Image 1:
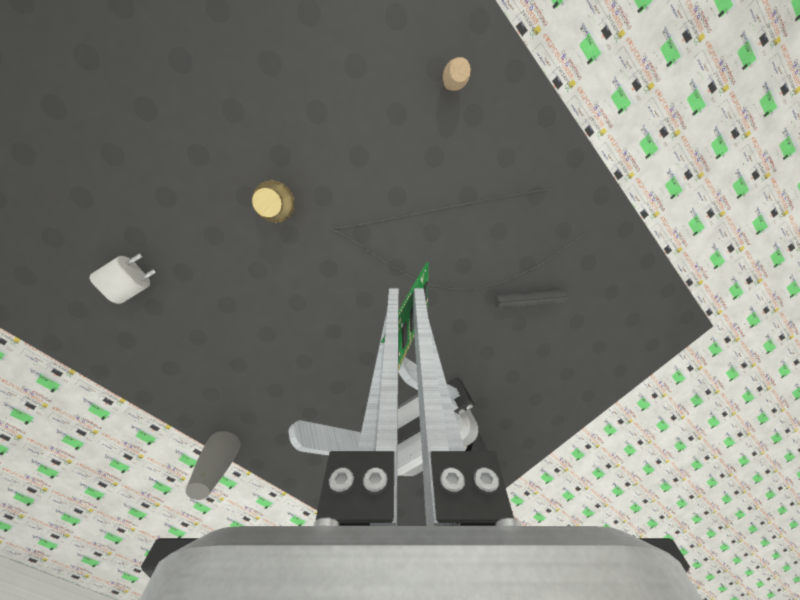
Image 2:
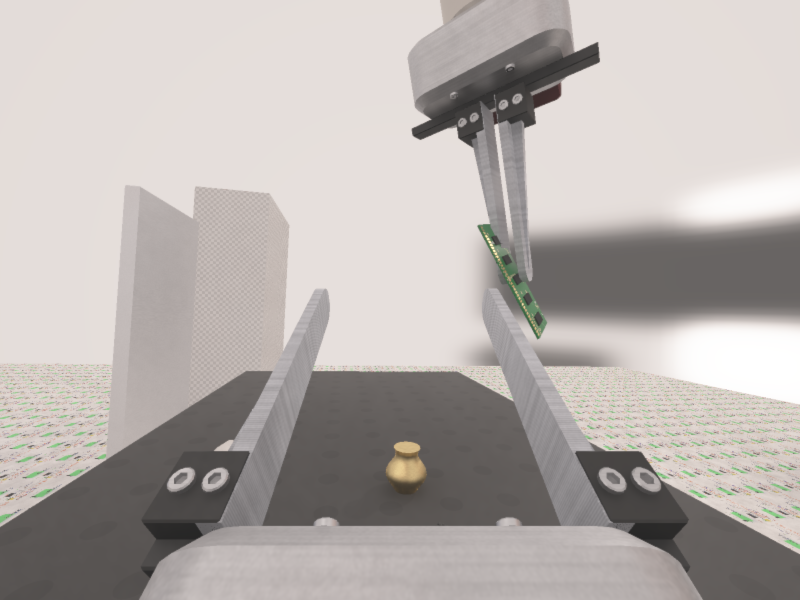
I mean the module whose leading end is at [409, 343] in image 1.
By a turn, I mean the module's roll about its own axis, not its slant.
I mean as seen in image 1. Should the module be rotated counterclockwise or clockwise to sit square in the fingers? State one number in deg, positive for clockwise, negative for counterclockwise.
-19
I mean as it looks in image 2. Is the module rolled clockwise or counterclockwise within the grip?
Counterclockwise
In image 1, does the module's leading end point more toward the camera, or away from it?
Away
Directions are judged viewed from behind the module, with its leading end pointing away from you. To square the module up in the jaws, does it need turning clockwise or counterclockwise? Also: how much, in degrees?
19 degrees counterclockwise
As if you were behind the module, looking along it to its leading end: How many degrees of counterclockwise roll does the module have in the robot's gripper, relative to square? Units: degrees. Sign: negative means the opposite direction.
-19
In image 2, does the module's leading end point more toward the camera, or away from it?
Toward
